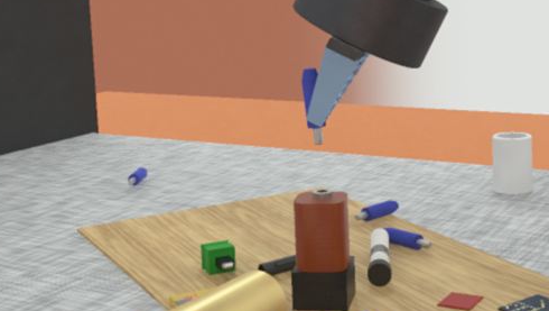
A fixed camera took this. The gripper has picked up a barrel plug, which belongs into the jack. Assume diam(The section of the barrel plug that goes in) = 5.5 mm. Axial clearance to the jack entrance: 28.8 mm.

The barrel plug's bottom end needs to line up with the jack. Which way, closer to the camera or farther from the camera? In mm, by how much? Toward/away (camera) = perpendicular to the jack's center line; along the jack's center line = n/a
Can't tell exactly from this view: somewhere between 6.0 mm closer and 6.0 mm farther. I'd look again from closer, or from another side.
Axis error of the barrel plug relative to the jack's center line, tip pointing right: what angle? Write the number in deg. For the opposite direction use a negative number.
5.0
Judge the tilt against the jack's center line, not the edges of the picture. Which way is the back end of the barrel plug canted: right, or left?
It's canted left.
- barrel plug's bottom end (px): (319, 144)
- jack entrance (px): (322, 191)
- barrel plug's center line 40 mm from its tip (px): (310, 79)
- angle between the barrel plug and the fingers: 32.8°
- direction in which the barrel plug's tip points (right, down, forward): [0.13, 0.99, 0.11]
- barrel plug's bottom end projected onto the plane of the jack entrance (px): (321, 190)
